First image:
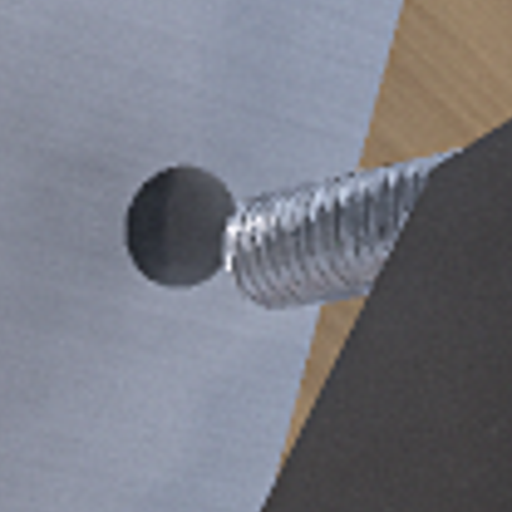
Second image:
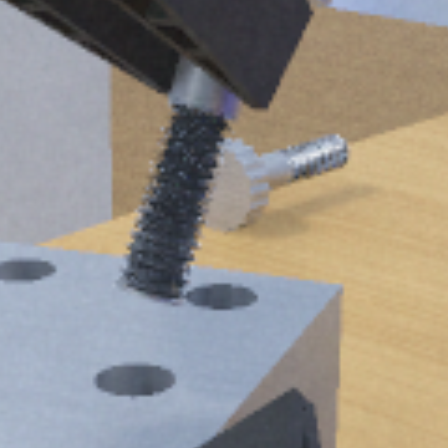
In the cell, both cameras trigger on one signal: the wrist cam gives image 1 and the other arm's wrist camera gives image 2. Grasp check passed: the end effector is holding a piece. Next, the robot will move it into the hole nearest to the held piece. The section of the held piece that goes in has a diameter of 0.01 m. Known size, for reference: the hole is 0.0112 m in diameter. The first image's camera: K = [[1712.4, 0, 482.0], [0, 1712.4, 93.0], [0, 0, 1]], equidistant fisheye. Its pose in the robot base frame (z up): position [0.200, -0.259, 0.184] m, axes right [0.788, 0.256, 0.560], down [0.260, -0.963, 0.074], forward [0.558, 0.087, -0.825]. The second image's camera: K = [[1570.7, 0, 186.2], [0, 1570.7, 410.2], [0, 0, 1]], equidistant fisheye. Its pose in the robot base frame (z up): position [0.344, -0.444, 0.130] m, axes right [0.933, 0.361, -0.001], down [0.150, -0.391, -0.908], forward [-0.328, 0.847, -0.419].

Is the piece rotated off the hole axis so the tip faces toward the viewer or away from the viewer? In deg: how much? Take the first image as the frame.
toward, 9°
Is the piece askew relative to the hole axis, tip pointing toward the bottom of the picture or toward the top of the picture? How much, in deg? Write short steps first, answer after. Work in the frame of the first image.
Tip at [265, 253]
10 mm back along its center line: [347, 236]
If it were straight, that would be at [322, 272]
The difference has a component of 42.0 px toward the top of the picture
At about 12.56 px/mm, that's 42.0 / 12.56 = 3.3 mm
Its rear end leans asin(3.3 / 10) = 19° that way, so its tip points toward the bottom of the picture
Answer: down, 19°
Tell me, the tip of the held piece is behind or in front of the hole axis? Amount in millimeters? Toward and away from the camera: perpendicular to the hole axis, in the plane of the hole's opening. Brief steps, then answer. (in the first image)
The first image: tip at [265, 253], hole at [182, 227]
The second image: tip at [148, 295], hole at [134, 379]
Let g be the gap along the axis, d the offset away from the first image's camera, and s the offset downward in the first image
s ≈ -0.2 mm
In the first image it looks 7.3 mm out along the axis: 0.43 g + 0.9 d = 7.3
In the second image it looks 11.1 mm out along the axis: 0.92 g - 0.19 d - 0.36 s = 11.1
Solving: g = 12.4 mm, d = 2.2 mm
Answer: behind, 2.2 mm
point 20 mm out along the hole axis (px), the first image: [285, 262]
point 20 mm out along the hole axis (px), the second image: [132, 239]
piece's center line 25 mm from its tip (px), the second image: [202, 113]
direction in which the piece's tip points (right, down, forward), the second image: [-0.28, 0.94, 0.18]
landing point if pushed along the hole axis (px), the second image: [149, 381]
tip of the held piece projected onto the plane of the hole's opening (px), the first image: [203, 231]
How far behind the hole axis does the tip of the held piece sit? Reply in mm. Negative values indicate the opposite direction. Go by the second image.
-0.8
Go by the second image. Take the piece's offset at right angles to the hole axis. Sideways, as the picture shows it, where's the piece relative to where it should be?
Too far right
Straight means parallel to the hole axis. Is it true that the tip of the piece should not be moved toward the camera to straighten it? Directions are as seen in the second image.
Yes
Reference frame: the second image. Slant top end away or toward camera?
toward
